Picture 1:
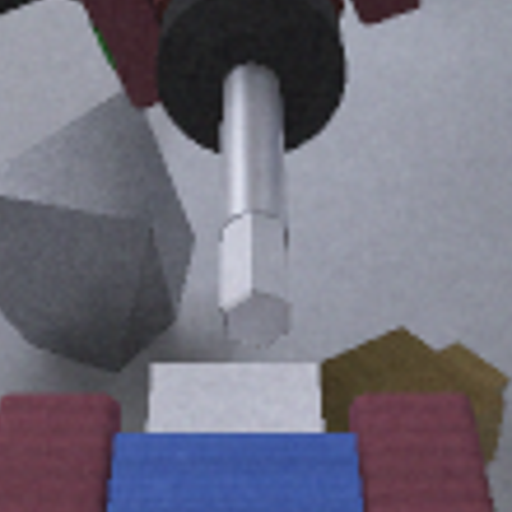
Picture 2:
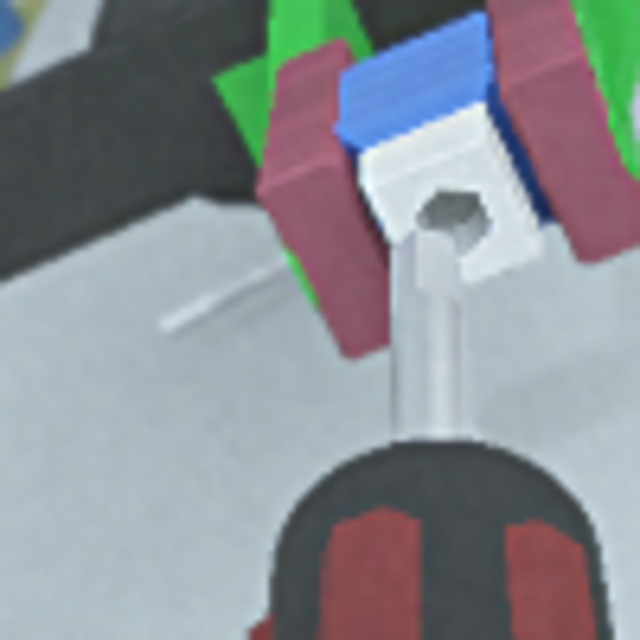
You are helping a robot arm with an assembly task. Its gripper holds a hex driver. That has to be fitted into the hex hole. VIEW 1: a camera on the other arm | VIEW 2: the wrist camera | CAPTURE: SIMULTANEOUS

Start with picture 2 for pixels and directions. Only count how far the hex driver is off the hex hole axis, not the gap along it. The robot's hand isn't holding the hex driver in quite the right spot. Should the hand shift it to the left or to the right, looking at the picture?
It should shift it to the right.

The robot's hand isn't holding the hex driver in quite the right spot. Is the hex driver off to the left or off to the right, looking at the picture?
It's off to the left.

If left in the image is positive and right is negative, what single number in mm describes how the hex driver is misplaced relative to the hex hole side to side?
+2 mm

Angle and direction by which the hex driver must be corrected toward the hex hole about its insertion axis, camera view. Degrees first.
8° counterclockwise

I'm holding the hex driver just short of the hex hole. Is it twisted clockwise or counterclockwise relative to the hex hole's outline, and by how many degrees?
Clockwise, 8 degrees.

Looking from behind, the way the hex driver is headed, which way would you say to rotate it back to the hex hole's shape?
Counterclockwise.

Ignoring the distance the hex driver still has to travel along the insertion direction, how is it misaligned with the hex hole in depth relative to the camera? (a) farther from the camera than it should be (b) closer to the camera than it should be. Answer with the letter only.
b

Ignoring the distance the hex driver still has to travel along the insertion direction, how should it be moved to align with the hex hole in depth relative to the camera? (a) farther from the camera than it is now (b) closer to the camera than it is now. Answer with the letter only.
a

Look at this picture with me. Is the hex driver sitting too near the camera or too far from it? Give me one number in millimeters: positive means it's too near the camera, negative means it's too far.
+1 mm
